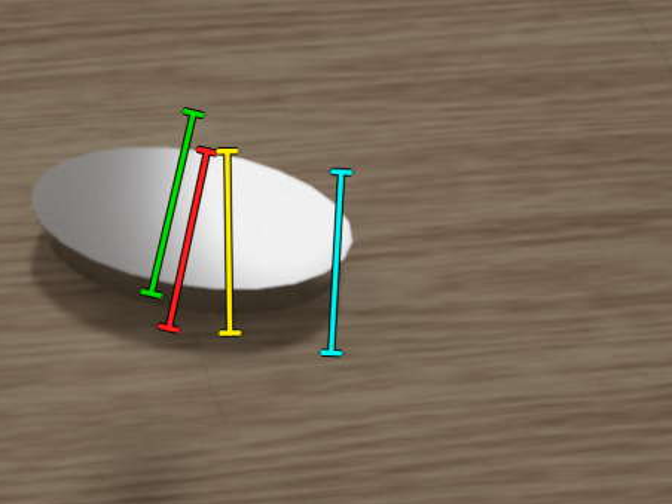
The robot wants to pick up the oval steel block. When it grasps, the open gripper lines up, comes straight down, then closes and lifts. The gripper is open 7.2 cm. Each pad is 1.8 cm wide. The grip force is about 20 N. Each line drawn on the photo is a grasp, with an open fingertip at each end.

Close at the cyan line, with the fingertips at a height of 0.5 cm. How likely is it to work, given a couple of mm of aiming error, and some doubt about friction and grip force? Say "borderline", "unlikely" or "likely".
unlikely
